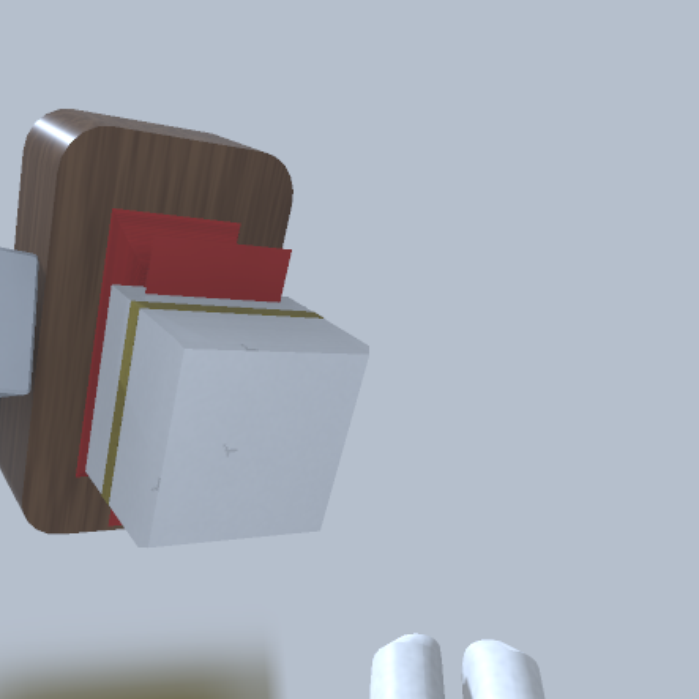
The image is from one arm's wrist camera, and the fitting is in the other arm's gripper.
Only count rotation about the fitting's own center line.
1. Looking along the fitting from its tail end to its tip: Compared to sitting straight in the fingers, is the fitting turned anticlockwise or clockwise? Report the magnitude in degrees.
clockwise, 6.1 degrees
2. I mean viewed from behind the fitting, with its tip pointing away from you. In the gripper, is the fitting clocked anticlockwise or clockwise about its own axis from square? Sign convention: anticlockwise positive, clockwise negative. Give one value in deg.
-6.1
